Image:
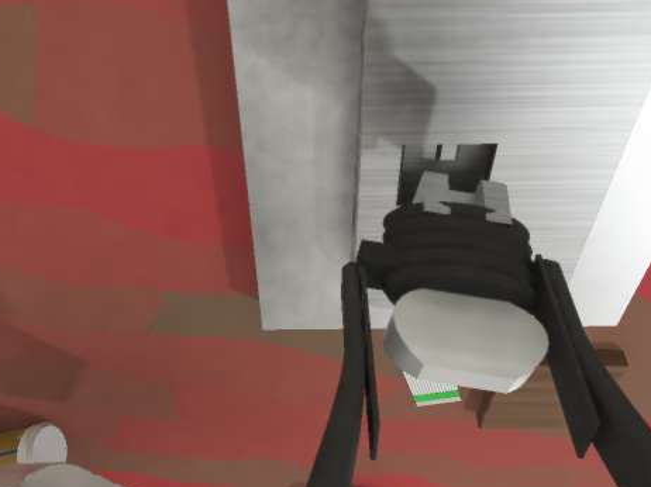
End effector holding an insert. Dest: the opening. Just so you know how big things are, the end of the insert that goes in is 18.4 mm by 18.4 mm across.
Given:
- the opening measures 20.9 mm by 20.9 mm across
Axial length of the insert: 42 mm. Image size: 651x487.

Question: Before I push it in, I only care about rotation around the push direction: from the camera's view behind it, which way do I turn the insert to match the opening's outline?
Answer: Counterclockwise
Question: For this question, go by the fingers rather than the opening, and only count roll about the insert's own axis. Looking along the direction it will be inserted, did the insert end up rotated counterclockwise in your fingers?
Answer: No
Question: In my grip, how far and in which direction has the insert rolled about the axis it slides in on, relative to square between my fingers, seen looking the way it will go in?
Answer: 8° clockwise
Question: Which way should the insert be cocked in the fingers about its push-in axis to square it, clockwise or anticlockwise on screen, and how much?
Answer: anticlockwise, 8°
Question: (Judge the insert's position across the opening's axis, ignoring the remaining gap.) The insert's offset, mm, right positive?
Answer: 0.9 mm
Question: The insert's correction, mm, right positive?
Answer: -0.9 mm
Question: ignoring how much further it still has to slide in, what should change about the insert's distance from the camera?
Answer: make it farther
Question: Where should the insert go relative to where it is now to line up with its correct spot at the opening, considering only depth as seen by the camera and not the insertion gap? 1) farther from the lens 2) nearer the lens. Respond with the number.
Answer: 1
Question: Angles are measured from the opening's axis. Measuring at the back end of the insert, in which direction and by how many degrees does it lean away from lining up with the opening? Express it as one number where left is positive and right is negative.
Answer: +7°
